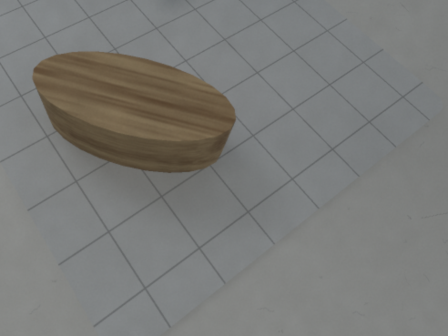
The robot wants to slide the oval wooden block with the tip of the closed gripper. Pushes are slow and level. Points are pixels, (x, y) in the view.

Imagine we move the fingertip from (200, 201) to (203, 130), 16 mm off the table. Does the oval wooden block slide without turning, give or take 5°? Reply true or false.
false
